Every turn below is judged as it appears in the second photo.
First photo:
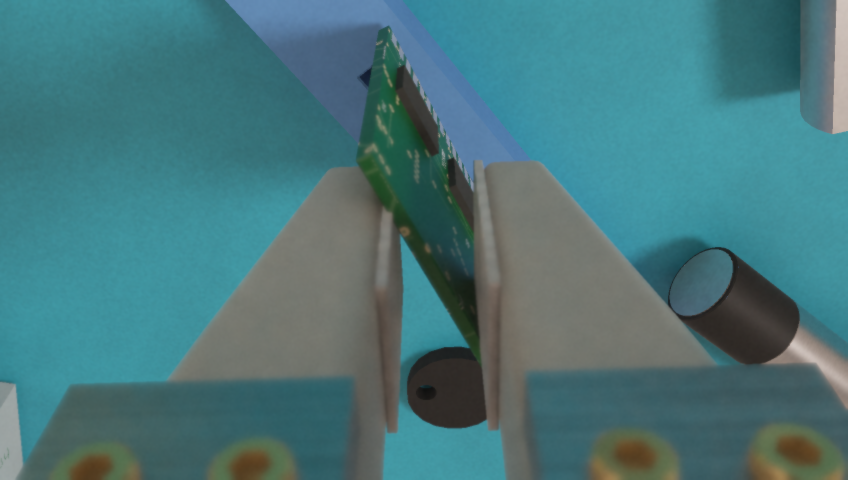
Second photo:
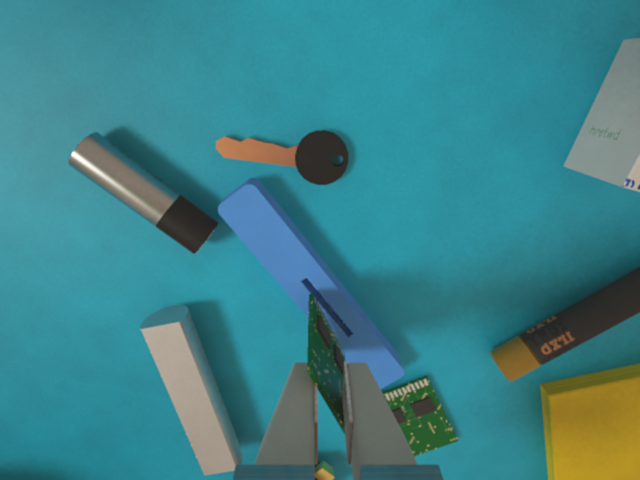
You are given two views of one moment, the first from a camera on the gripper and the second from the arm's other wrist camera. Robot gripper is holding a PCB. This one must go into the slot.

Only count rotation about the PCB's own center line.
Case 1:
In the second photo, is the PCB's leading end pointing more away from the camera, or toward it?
away

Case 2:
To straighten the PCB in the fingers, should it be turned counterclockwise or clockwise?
clockwise

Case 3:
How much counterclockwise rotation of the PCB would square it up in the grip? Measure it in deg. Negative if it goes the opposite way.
-24.8
